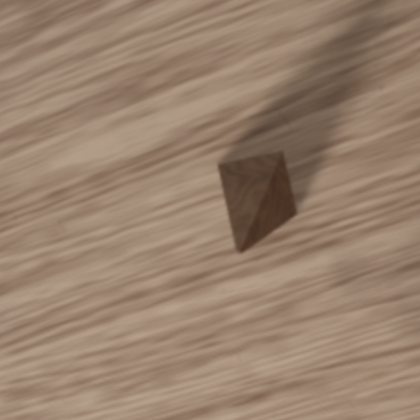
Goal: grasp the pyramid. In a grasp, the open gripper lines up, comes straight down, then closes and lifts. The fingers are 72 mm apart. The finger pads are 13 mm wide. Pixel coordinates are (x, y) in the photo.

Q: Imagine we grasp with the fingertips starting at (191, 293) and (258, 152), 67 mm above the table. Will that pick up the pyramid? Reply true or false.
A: false
